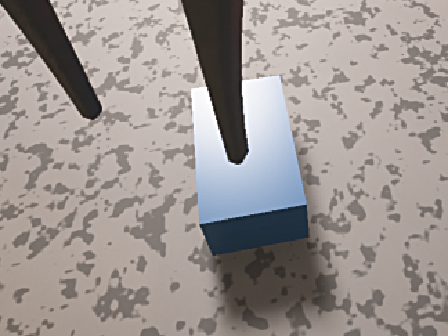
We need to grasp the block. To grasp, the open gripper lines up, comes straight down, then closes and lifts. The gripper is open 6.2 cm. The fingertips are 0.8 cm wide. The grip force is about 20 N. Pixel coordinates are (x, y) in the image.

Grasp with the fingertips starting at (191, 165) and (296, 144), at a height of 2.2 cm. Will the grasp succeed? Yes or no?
Yes
